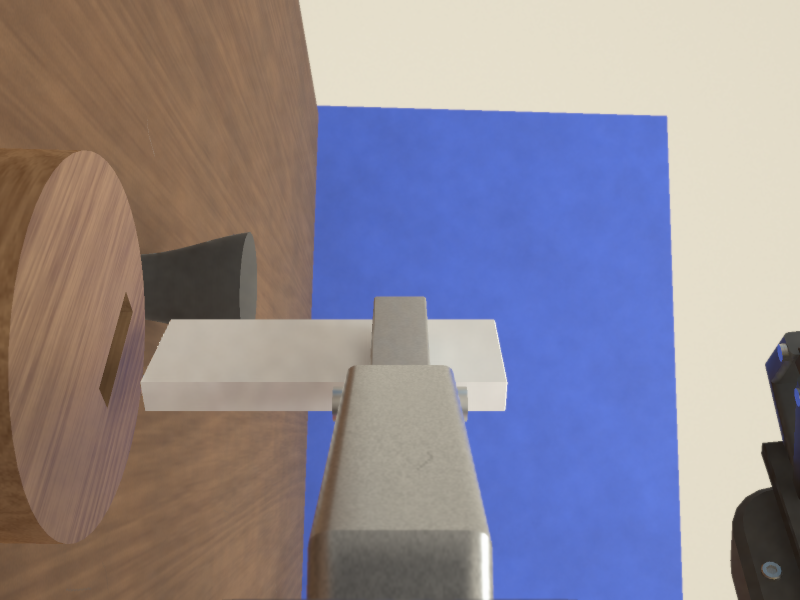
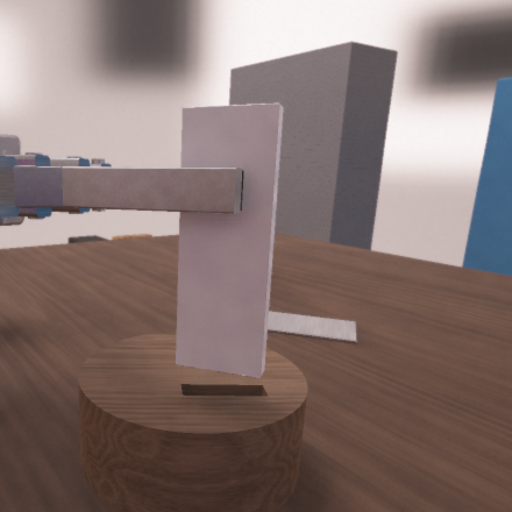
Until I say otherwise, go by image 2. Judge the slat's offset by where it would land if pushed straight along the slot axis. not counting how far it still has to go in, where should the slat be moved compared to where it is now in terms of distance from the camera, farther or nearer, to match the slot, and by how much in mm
farther, 2.4 mm

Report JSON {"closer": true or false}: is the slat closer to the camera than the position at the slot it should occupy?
{"closer": true}

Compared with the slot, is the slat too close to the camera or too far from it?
Too close

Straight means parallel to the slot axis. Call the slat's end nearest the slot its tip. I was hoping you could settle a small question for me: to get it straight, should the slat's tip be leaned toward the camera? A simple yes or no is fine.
No

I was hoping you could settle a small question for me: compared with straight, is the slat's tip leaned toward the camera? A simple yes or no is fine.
Yes

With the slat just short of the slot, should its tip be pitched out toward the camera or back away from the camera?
Back away from the camera

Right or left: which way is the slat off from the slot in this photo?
It's off to the left.

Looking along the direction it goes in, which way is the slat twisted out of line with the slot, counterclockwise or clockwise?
It's twisted 22° clockwise out of line.

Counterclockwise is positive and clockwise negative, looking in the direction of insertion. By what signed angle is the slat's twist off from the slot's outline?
-22°
